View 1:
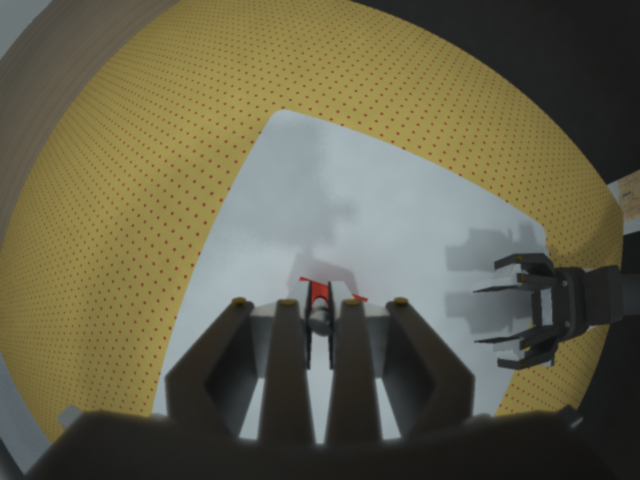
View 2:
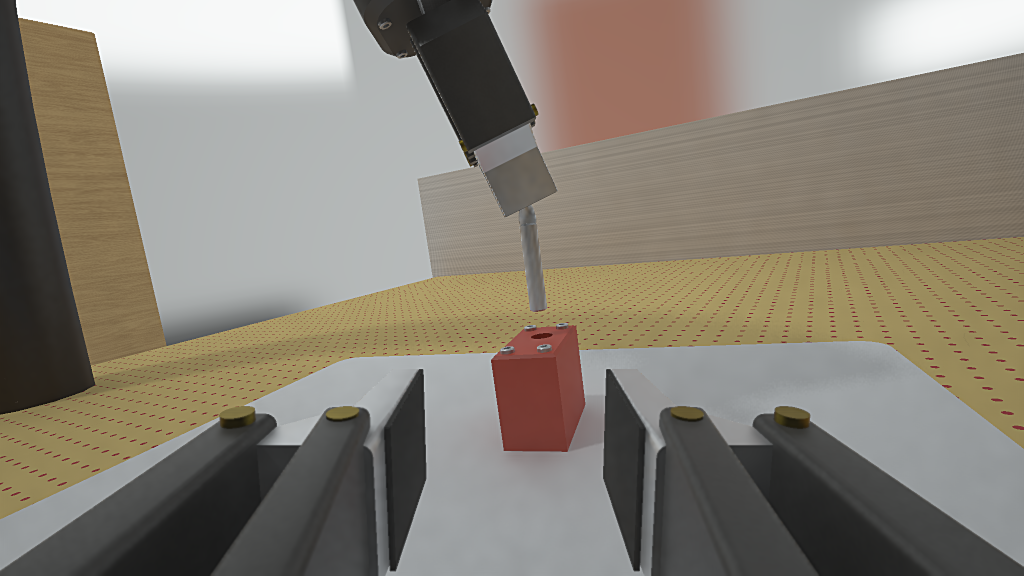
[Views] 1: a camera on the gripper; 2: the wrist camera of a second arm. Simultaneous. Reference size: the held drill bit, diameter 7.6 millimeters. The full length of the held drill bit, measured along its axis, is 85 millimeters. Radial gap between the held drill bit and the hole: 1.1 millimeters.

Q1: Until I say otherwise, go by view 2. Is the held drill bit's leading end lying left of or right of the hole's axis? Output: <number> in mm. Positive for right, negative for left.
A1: +0.2
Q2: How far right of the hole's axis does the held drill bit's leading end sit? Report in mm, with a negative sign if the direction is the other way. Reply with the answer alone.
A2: +0.2
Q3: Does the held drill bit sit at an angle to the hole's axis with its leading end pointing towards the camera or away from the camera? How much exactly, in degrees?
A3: 0°
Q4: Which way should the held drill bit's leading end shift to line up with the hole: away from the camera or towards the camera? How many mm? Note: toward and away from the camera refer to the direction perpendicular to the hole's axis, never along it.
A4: Towards, 0.4 mm
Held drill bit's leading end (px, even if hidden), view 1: [319, 304]
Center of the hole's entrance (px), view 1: [320, 302]
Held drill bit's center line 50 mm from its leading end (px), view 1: [319, 313]
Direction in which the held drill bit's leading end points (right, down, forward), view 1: [0.00, 0.18, 0.98]
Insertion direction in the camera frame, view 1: [0.00, 0.18, 0.98]
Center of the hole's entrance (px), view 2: [541, 335]
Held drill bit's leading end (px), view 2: [538, 310]
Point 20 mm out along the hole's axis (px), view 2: [536, 291]
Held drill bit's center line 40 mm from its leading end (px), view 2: [527, 218]
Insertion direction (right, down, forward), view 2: [0.13, 0.98, 0.13]
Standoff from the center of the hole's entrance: 11.4 mm
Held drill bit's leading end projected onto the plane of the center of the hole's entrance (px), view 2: [542, 335]
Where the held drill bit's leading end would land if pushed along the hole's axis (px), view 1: [319, 302]
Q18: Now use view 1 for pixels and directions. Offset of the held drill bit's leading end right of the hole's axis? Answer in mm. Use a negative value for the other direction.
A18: -0.4
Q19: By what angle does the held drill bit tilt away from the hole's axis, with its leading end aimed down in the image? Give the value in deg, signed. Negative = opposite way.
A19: 0
